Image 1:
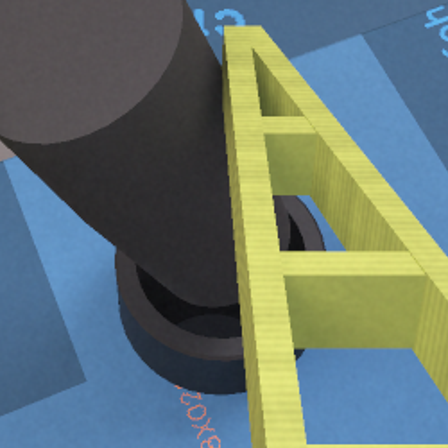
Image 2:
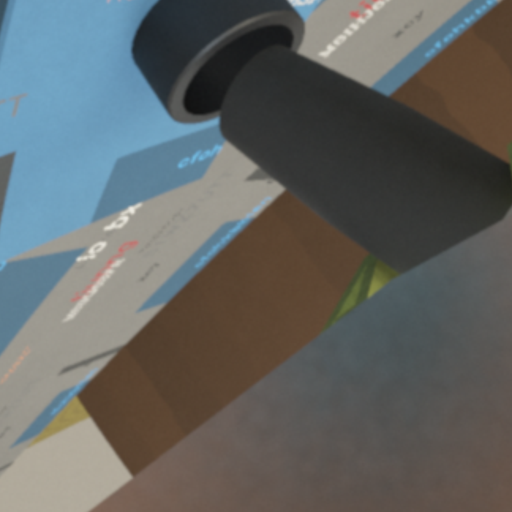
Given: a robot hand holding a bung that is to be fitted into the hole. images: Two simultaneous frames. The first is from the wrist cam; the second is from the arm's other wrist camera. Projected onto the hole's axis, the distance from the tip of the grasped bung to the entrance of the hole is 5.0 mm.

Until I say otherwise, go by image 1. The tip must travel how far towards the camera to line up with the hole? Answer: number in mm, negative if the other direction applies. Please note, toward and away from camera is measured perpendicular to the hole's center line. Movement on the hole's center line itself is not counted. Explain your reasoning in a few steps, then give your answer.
Image 1: tip at [220, 238], hole at [220, 256]
Image 2: tip at [256, 94], hole at [239, 71]
Let g be the gap along the axis, d the offset away from image 1's camera, and s the offset to the right in image 1
s ≈ -0.1 mm
In image 1 it looks 2.0 mm out along the axis: 0.43 g + 0.9 d = 2.0
In image 2 it looks 4.5 mm out along the axis: 0.91 g + 0.39 d + 0.12 s = 4.5
Solving: g = 5.0 mm, d = -0.2 mm
Answer: -0.2
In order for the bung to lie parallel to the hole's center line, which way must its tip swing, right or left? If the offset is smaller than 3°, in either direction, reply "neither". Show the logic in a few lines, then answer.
Tip at [220, 238]
30 mm back along its center line: [123, 109]
If it were straight, that would be at [228, 99]
The difference has a component of 105.2 px left
At about 10.34 px/mm, that's 105.2 / 10.34 = 10.2 mm
Its tail end leans asin(10.2 / 30) = 20° that way, so its tip points right
Answer: left
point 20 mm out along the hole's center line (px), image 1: [225, 174]
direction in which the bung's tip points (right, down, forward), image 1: [0.34, 0.55, 0.76]
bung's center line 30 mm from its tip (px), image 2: [418, 196]
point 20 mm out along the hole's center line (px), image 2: [312, 170]
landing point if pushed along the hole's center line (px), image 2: [239, 70]
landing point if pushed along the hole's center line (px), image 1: [219, 256]
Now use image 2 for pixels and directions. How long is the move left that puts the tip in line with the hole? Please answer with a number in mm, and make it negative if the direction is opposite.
+0.1
